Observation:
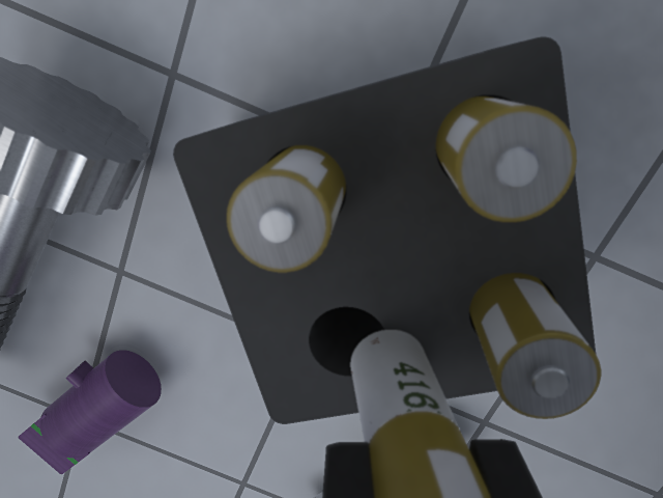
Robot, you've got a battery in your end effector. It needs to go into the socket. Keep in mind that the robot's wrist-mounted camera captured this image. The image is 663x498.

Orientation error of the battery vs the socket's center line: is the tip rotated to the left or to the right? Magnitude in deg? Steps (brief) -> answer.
Tip at [387, 361]
20 mm back along its center line: [410, 435]
If it were straight, that would be at [388, 434]
The difference has a component of 22.7 px to the right
At about 6.63 px/mm, that's 22.7 / 6.63 = 3.4 mm
Its rear end leans asin(3.4 / 20) = 10° that way, so its tip points to the left
So: Left, 10 deg
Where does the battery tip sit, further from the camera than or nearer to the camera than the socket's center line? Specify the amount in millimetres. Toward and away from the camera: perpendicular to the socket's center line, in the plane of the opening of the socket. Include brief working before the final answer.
Tip at [387, 361], socket at [347, 342]
Gap along the axis ≈ 1.2 mm
Pushed straight in, it lands at [387, 358]
Its miss has a component of 12.4 px further from the camera
Scale that way ≈ 4.5 px/mm
Offset = 12.4 / 4.5 = 2.8 mm
So: Further, 2.8 mm
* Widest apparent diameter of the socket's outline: 79 px
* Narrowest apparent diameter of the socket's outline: 69 px
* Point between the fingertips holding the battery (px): [418, 452]
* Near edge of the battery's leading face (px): [390, 328]
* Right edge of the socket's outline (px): [387, 345]
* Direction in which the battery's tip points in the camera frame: [-0.07, -0.34, 0.94]
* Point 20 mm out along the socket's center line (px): [338, 409]
